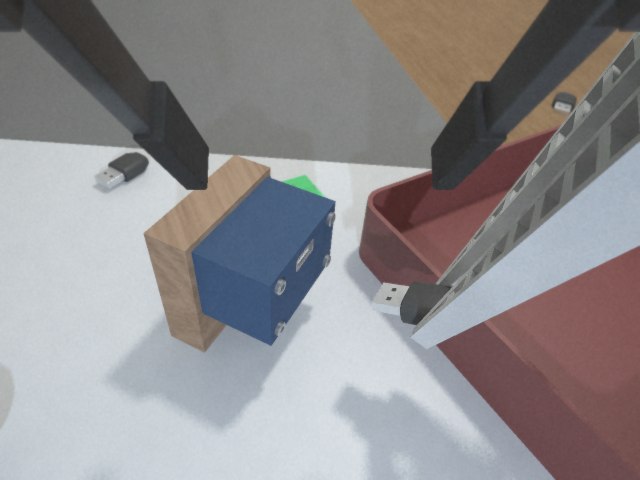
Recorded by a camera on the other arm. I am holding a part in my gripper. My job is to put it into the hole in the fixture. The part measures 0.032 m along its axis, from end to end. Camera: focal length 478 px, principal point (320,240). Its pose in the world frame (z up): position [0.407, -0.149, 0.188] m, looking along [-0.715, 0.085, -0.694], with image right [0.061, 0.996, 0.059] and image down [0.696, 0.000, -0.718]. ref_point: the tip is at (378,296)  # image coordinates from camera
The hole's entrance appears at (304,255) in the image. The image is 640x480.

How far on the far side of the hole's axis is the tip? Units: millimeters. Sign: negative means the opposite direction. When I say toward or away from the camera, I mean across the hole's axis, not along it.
5.9
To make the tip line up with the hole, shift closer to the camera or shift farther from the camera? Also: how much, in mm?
5.9 mm closer
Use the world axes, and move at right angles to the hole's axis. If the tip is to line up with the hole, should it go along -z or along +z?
+z
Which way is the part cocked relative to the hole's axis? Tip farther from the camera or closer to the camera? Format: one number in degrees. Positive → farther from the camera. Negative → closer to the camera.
15
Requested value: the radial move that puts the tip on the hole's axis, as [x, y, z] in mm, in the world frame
[0.7, -0.4, 7.1]
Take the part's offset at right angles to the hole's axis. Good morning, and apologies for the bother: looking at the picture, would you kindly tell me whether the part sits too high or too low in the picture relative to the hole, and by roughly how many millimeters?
Too low, by 4.0 mm
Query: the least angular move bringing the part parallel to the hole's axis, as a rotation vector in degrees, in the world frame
[-17, 10, 1]
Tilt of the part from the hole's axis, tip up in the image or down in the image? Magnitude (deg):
12 degrees down
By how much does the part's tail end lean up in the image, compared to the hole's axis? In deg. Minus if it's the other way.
12
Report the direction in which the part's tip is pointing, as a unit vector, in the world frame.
[-0.48, -0.81, -0.33]
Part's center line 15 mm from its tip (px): (415,302)
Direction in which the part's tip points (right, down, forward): [-0.86, -0.10, 0.51]
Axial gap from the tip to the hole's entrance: 31.7 mm
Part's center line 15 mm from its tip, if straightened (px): (415,311)
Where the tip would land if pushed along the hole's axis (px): (305,266)
